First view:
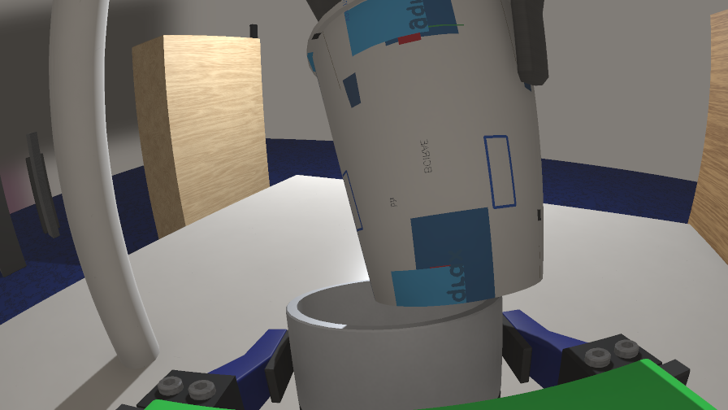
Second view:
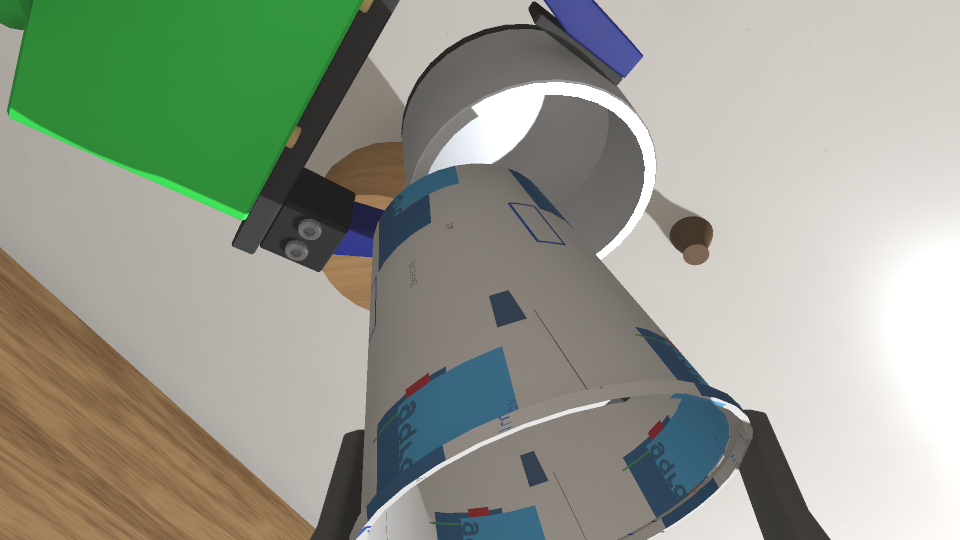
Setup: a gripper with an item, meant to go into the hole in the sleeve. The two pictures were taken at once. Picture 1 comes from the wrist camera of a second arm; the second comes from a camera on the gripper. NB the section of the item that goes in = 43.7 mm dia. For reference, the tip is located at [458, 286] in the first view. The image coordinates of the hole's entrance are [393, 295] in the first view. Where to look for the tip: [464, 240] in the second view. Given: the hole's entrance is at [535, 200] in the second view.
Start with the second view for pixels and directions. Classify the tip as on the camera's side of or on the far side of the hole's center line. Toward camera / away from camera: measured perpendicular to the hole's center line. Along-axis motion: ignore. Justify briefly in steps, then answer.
The second view: tip at [464, 240], hole at [535, 200]
The first view: tip at [458, 286], hole at [393, 295]
Let g be the gap along the axis, d the offset away from the second view's camera, and s the offset to the right in the second view
s ≈ -19.2 mm
In the second view it looks 2.8 mm out along the axis: 0.64 g + 0.77 d + 0.09 s = 2.8
In the first view it looks 0.8 mm out along the axis: 0.97 g + 0.18 d + 0.14 s = 0.8
Solving: g = 3.0 mm, d = 3.4 mm
Answer: Far side

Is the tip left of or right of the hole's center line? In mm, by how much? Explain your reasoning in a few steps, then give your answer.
Tip at [464, 240], hole at [535, 200]
Gap along the axis ≈ 3.0 mm
Pushed straight in, it lands at [462, 232]
Its miss has a component of 78.9 px left
Scale that way ≈ 4.1 px/mm
Offset = 78.9 / 4.1 = 19.2 mm
Answer: 19.2 mm left

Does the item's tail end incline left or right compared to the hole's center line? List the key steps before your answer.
Tip at [464, 240]
50 mm back along its center line: [527, 419]
If it were straight, that would be at [502, 423]
The difference has a component of 24.3 px right
At about 5.6 px/mm, that's 24.3 / 5.6 = 4.3 mm
Its tail end leans asin(4.3 / 50) = 5° that way, so its tip points left
Answer: Right

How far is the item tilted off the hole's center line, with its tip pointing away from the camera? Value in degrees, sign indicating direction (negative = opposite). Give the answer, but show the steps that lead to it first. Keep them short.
If it were straight, the item would be seen about 42° from end-on
It's seen about 43° from end-on
Its tail end leans 43 - 42 = 1° away from the camera, so its tip points towards the camera
Answer: -1

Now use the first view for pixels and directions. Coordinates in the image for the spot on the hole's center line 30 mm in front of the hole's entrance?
[385, 189]

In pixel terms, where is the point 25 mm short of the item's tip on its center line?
[446, 191]

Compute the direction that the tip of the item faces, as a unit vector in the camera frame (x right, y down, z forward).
[0.12, 0.99, -0.11]

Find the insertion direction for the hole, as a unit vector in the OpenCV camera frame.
[0.08, 1.00, -0.03]

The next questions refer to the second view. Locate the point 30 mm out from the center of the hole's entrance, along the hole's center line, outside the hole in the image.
[569, 289]

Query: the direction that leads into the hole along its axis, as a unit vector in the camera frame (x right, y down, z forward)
[-0.17, -0.68, 0.72]

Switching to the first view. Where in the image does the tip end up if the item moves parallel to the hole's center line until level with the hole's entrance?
[459, 298]

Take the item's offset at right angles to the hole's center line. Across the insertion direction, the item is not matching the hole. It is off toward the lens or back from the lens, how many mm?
Toward the lens, 8.0 mm.
